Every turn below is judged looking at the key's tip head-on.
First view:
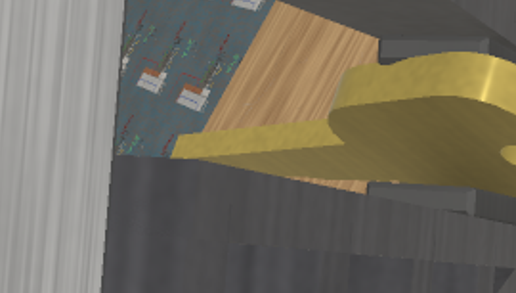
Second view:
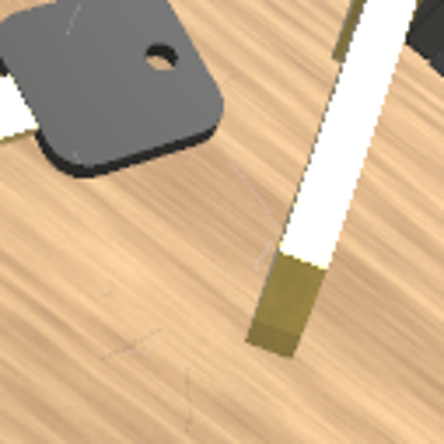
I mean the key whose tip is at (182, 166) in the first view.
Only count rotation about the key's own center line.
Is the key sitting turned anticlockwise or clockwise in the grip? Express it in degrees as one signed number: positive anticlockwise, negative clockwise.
21
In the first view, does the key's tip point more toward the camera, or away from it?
away
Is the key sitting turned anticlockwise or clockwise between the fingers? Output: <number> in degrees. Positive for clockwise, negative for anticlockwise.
-21
